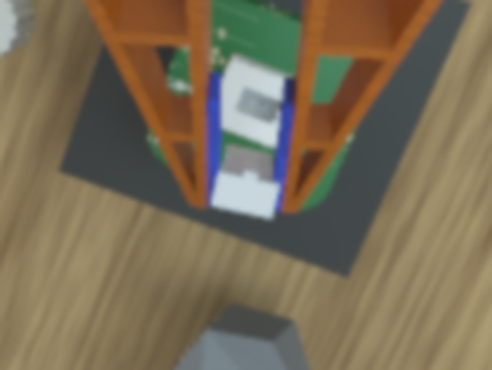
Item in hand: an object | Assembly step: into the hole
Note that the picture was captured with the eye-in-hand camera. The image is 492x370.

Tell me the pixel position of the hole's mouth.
(258, 105)

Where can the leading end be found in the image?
(247, 162)

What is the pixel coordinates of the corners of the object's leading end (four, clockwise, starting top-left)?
(228, 144), (272, 154), (266, 180), (222, 170)

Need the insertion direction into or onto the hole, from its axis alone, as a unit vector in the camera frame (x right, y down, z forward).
[-0.02, -0.22, 0.97]

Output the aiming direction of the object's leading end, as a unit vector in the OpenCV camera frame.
[-0.02, -0.22, 0.97]

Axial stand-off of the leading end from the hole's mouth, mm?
Can't tell exactly from nearly end-on: probably 26 to 45 mm. A side view would help.

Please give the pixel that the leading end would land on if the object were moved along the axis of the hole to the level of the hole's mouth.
(249, 128)

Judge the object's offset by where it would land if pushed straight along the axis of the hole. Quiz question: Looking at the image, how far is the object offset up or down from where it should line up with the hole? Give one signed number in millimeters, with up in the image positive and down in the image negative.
-5.4 mm
